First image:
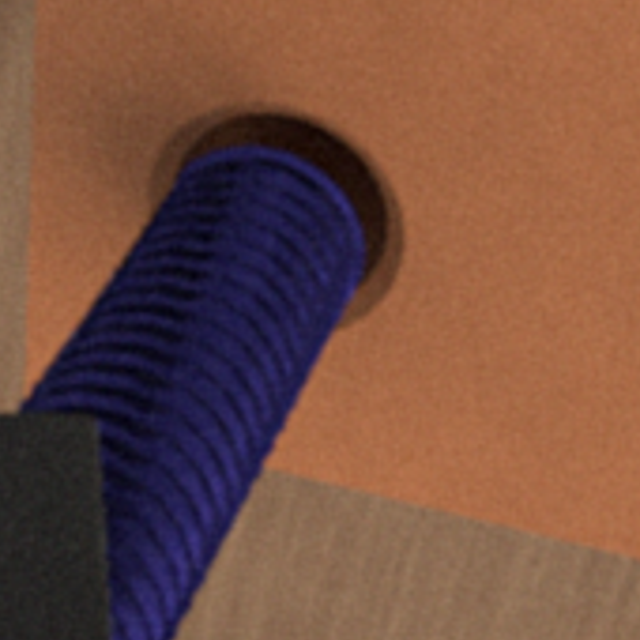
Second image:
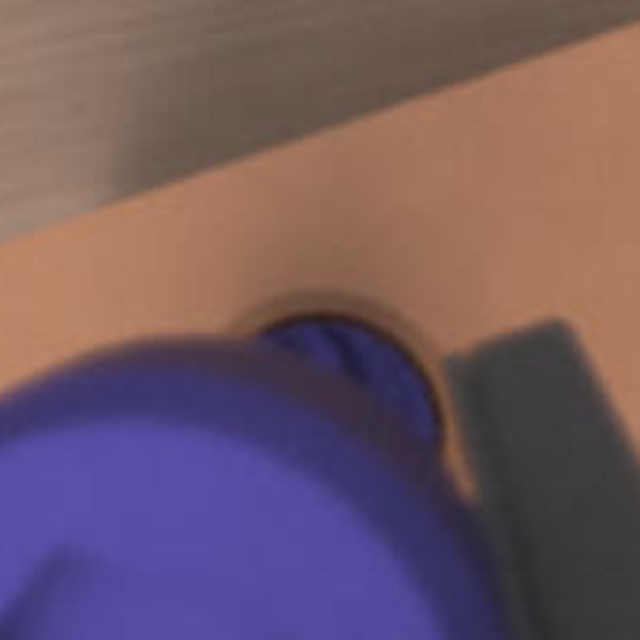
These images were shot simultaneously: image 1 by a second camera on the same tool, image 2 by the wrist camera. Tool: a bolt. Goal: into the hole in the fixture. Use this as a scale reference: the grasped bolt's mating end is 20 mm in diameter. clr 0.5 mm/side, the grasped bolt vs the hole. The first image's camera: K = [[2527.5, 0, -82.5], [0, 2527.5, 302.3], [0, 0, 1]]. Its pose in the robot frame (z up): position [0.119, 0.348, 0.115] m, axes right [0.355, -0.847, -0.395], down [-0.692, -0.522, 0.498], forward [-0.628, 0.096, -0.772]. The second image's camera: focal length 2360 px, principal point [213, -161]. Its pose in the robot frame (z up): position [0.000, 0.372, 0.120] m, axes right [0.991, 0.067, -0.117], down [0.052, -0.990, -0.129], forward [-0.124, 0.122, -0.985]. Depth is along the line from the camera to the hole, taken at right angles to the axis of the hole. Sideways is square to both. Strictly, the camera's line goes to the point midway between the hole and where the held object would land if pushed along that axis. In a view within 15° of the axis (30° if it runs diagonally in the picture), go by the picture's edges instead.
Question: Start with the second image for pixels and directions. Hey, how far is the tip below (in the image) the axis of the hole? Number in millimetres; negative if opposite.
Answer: 0
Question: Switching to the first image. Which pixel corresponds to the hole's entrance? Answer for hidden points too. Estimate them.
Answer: [273, 222]
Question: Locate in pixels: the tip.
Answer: [264, 235]
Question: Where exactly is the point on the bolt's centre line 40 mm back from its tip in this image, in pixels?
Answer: [122, 471]
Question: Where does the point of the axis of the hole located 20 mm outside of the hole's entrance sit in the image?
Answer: [207, 330]
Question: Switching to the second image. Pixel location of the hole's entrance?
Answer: [321, 438]
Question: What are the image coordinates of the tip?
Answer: [319, 441]
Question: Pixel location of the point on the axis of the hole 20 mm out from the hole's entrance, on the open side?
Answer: [303, 470]
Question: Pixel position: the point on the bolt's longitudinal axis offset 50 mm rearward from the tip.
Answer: [263, 539]
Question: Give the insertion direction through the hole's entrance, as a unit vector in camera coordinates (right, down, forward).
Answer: [0.12, 0.13, 0.98]
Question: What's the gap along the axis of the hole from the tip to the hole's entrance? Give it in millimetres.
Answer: 3 mm
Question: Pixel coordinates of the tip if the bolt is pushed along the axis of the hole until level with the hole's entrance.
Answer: [322, 437]
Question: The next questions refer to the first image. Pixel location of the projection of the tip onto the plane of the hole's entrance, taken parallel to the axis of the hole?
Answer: [272, 222]
